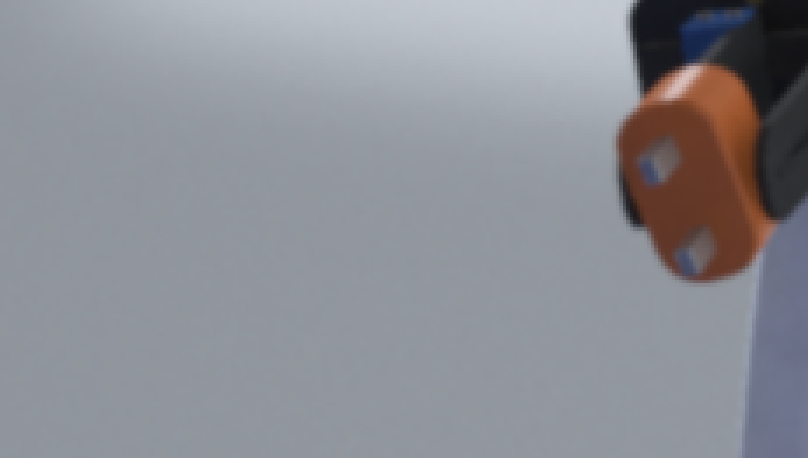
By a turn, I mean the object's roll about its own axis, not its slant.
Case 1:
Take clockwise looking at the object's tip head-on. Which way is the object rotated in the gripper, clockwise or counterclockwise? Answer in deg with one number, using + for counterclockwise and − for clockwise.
12
